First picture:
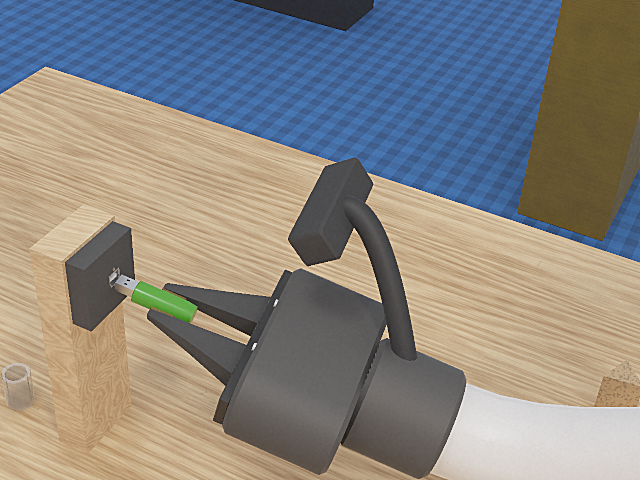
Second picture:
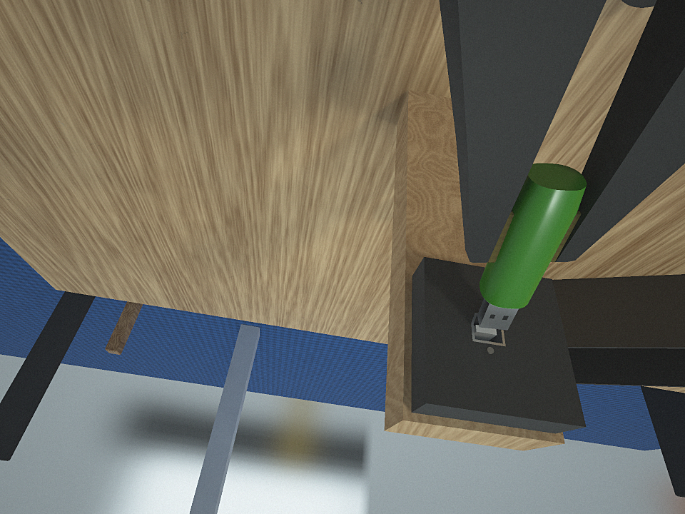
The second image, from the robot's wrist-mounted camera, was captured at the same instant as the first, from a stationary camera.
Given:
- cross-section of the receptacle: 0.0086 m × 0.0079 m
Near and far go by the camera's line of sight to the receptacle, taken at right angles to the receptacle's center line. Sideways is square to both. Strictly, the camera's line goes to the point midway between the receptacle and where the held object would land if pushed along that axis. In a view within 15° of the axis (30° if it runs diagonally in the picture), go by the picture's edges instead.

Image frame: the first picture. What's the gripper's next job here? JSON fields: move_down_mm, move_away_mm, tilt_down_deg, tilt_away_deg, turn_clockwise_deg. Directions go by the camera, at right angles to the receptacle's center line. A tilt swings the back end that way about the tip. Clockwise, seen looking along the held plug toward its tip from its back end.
{"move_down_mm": -1.9, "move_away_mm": -1.5, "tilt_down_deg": -2, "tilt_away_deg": -16, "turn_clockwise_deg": -2}
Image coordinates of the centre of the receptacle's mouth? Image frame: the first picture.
(114, 278)
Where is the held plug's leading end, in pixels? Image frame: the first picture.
(117, 282)
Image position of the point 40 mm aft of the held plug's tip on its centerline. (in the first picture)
(179, 310)
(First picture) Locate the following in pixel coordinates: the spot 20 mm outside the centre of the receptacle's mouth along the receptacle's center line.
(143, 289)
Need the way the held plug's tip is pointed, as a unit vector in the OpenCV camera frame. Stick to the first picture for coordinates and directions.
[-0.92, -0.39, 0.07]
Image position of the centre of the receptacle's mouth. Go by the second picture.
(487, 328)
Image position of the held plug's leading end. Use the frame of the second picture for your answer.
(491, 319)
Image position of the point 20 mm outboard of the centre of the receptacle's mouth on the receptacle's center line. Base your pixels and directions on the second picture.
(524, 299)
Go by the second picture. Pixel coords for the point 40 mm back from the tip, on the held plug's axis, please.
(540, 210)
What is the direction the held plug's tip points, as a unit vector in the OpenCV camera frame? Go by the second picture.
[0.00, 0.73, 0.69]
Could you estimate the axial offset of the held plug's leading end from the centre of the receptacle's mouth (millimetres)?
2.1 mm
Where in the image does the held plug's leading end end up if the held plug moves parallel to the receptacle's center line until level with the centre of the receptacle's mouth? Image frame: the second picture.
(487, 321)
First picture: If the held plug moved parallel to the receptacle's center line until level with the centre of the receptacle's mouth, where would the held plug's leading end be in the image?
(114, 281)
